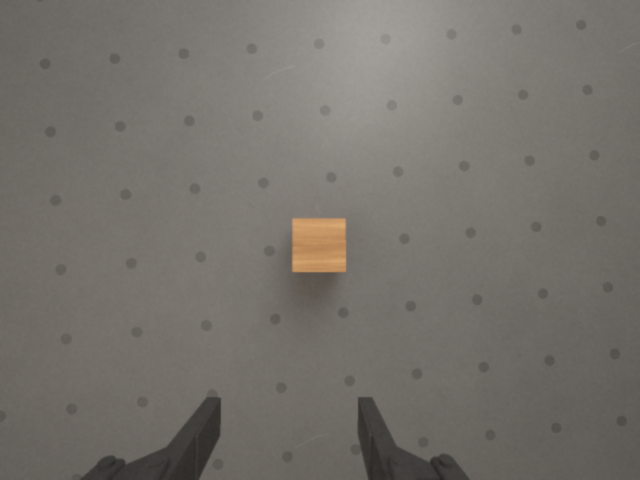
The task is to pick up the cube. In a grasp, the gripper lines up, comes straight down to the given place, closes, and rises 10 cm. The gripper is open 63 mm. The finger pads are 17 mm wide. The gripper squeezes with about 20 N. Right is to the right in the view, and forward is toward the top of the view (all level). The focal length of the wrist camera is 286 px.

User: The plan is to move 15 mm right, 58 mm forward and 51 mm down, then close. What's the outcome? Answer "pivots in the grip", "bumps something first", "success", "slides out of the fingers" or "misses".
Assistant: success
